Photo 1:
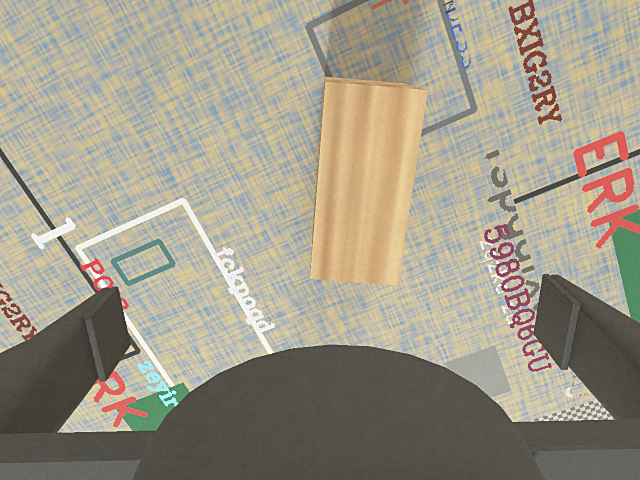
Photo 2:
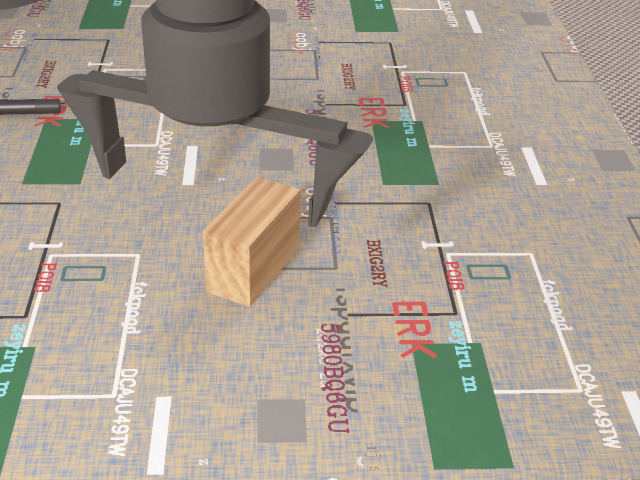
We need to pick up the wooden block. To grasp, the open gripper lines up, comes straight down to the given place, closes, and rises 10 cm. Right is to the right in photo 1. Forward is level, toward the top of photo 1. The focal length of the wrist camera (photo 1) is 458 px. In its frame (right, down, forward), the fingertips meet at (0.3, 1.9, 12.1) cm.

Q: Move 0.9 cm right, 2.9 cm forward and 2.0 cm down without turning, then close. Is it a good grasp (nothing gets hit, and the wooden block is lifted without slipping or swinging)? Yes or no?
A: No

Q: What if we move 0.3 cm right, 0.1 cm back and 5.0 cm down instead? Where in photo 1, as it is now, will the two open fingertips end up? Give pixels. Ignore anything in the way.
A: (189, 247) and (485, 238)

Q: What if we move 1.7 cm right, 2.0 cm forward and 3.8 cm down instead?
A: (213, 201) and (547, 190)
